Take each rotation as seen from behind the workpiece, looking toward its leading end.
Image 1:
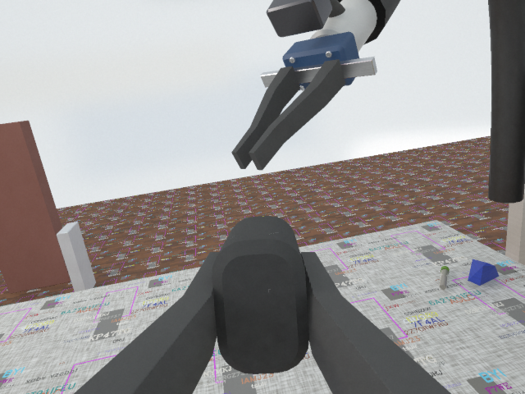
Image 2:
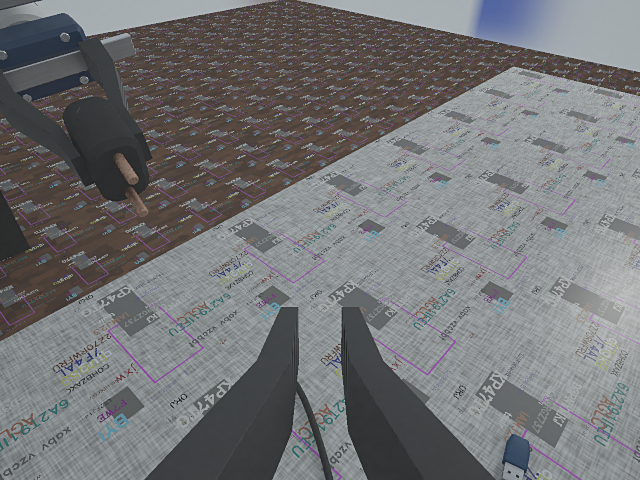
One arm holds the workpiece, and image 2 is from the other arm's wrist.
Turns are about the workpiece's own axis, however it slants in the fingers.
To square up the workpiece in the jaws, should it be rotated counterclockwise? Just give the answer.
no
